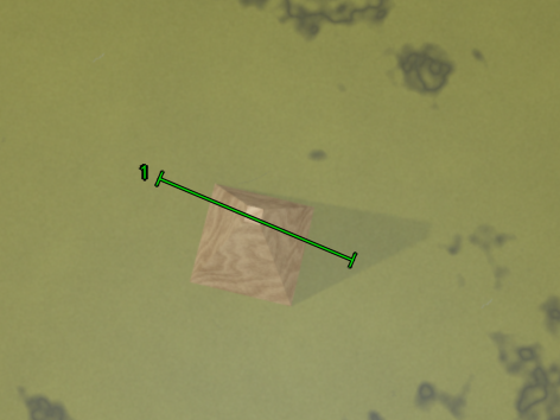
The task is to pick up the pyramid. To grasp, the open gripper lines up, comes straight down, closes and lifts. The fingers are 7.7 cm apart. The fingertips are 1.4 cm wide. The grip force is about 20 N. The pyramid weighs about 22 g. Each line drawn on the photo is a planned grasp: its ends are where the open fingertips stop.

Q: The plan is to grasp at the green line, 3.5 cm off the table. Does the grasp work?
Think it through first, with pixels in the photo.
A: Open fingertips: (159, 178) and (352, 260)
Way in: clear.
The fingers overlap it by 2.1 cm from their tips.
Width at the pads: 1.9 cm
Once gripped, the pads press on it about 20° from head-on.
Weight: about 22 g
Center of mass: (252, 236), 0.3 cm horizontally from the middle of where it's gripped
The pads can hold that.
Answer: Yes.
